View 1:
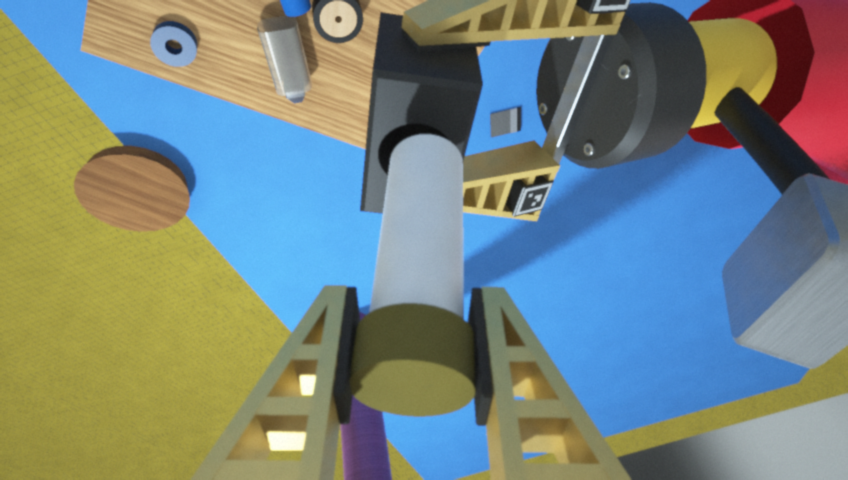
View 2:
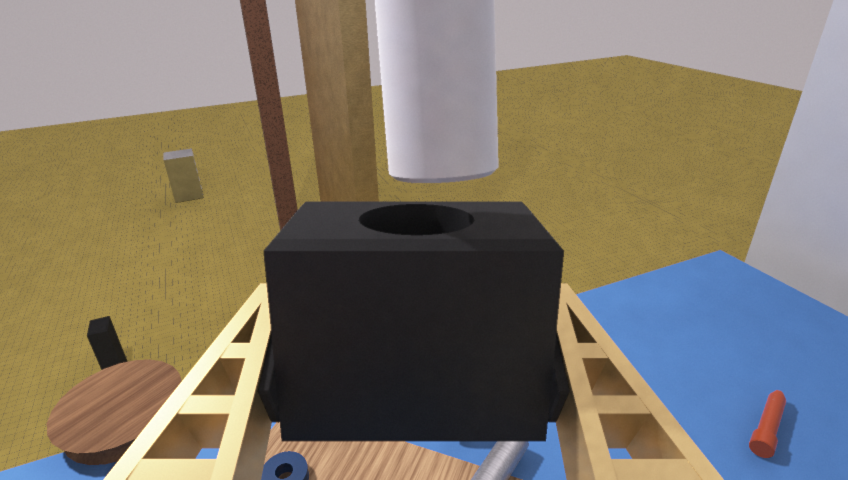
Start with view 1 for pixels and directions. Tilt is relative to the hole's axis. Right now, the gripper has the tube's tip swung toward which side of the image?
Right
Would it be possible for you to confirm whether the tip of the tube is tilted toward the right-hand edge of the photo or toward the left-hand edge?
It is tilted toward the right-hand edge.
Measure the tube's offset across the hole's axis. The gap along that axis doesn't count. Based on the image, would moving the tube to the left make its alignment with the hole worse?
No
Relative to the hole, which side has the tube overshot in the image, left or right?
Right
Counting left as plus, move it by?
3.4 mm
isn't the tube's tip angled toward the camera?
yes
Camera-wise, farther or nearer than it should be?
Nearer
